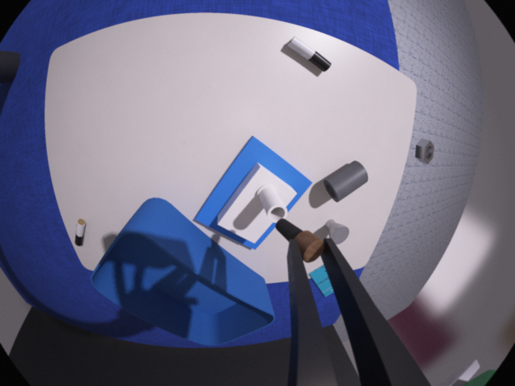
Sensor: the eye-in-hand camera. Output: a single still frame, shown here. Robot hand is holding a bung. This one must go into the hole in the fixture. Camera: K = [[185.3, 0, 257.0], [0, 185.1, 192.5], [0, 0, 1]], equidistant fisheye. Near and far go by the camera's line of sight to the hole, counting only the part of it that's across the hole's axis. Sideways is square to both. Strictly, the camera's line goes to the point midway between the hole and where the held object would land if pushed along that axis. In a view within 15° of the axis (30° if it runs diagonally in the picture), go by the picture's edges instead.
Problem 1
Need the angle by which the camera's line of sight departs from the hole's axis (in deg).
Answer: 34°
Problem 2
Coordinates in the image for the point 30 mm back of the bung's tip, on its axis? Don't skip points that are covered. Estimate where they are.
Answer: (307, 245)
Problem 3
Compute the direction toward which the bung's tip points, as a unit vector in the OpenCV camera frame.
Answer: [-0.45, -0.32, 0.83]
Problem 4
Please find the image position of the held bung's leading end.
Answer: (281, 224)
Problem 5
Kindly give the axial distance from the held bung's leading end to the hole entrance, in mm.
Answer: 15.4 mm
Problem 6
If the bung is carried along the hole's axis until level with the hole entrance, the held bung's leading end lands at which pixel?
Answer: (275, 214)
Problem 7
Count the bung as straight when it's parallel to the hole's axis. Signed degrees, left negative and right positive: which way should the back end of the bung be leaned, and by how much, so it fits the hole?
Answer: -16°
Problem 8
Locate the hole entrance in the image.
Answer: (277, 213)
